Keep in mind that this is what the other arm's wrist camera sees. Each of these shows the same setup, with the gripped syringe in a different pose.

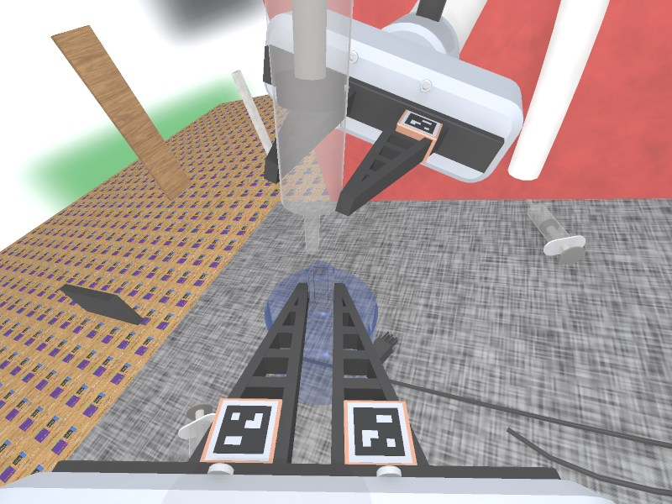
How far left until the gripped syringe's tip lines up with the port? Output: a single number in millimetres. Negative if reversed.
-2.9
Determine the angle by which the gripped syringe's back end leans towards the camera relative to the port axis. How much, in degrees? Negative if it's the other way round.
-3
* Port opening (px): [320, 270]

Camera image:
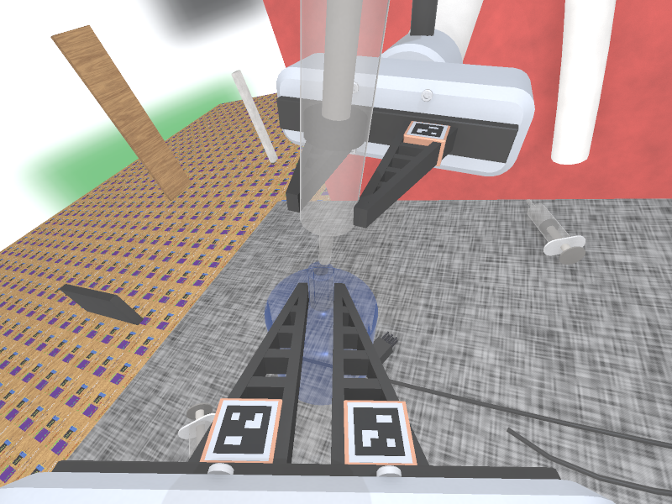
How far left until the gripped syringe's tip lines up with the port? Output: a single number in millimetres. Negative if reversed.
+1.5
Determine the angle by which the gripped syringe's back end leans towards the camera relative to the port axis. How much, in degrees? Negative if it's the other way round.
+1
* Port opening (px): [320, 270]

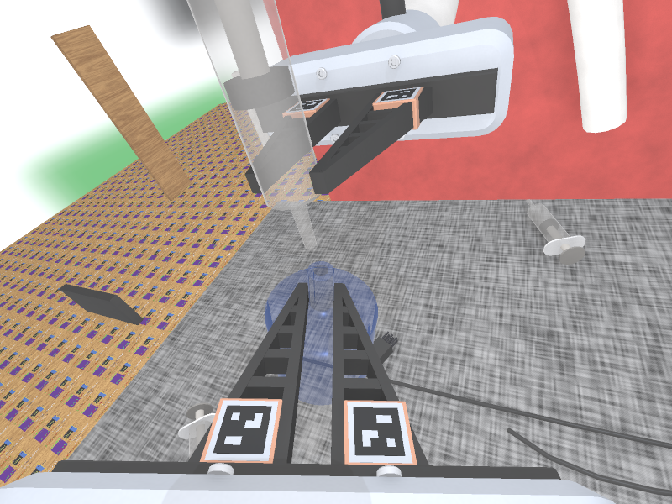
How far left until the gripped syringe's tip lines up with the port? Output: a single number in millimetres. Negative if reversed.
-3.4
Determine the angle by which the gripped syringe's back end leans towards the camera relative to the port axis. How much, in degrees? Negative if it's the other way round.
-6
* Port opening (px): [320, 270]

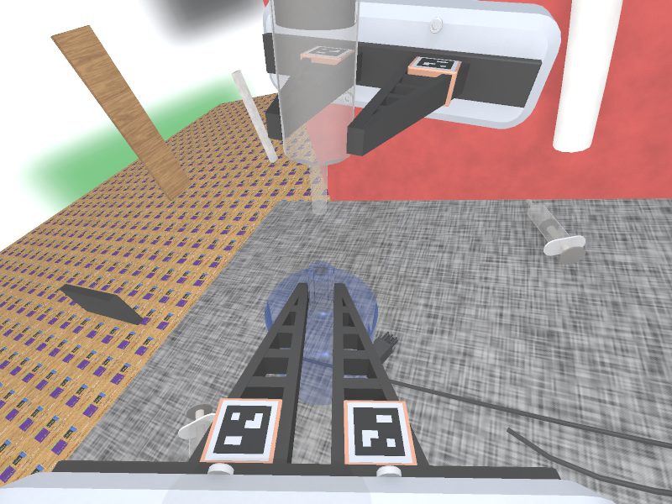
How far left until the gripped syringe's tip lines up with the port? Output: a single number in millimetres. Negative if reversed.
0.0
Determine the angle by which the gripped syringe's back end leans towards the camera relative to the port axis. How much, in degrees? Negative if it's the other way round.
0
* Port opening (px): [320, 270]

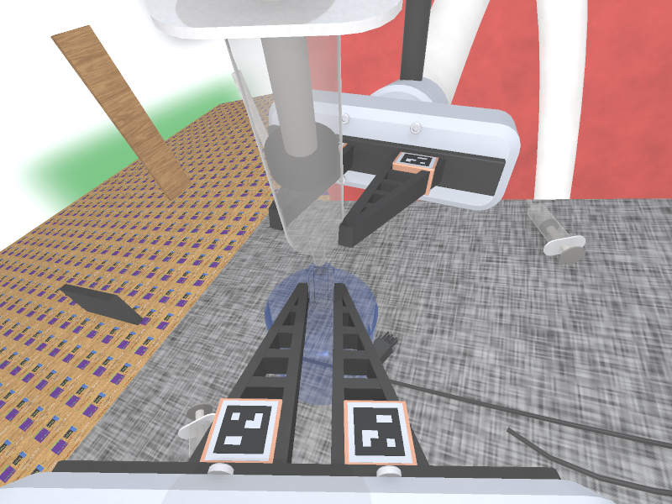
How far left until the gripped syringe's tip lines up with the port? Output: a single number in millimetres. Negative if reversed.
-0.3
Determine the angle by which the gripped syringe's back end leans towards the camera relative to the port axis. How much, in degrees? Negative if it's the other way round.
+17
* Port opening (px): [320, 270]

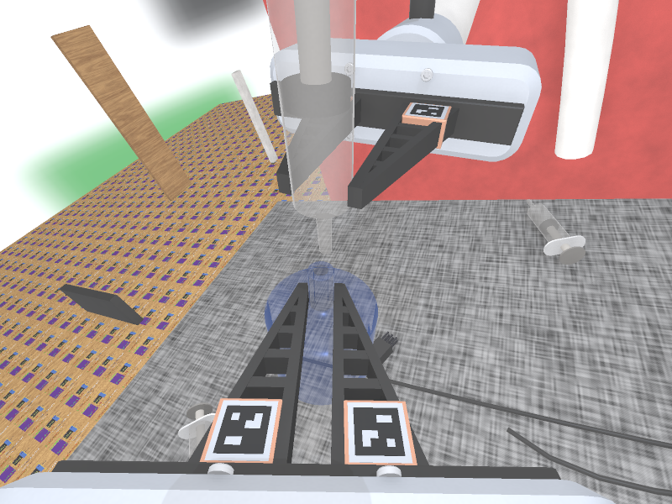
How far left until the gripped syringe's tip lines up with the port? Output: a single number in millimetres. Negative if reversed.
+1.9
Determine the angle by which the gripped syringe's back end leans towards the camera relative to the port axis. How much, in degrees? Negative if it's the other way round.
-1
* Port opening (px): [320, 270]

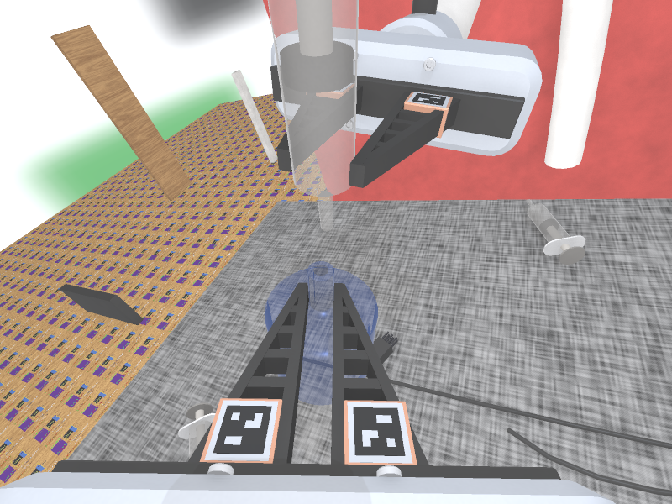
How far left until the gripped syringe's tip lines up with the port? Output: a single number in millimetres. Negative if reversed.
+2.6
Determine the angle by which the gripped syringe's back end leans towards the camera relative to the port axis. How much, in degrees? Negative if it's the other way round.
+5
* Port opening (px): [320, 270]

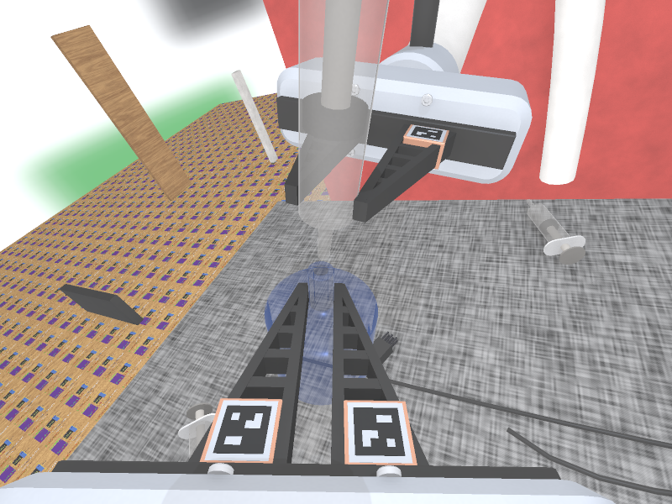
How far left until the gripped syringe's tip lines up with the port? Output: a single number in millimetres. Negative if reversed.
+1.2
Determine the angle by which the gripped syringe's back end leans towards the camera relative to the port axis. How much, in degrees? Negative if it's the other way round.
+2
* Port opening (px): [320, 270]
